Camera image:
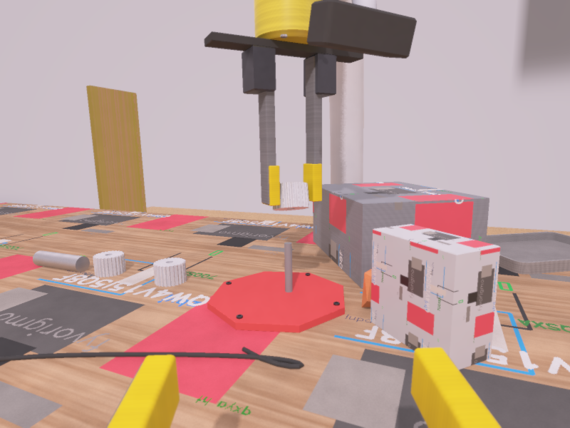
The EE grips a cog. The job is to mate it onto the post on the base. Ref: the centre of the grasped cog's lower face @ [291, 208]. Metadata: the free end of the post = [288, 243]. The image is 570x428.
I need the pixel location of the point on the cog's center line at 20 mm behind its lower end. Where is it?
[289, 185]
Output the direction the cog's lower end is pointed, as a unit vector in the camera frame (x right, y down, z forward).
[0.07, 0.99, -0.08]
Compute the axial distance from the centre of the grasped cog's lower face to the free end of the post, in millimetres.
30.6 mm
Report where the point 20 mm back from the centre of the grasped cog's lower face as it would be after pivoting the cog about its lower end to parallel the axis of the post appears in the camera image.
[290, 185]
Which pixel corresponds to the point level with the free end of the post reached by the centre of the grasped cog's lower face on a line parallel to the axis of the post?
[291, 243]
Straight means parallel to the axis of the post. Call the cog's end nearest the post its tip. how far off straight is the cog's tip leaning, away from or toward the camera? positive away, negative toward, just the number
-14.8°
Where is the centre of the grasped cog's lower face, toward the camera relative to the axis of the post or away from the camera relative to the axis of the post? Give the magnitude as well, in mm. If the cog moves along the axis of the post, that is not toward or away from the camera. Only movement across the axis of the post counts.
Hard to tell from this view: probably between 11.0 mm toward and 3.0 mm away. A closer look or another angle would help.
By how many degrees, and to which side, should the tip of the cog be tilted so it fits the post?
2.9° to the left
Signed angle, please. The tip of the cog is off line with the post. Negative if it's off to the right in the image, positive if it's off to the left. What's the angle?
-2.9°
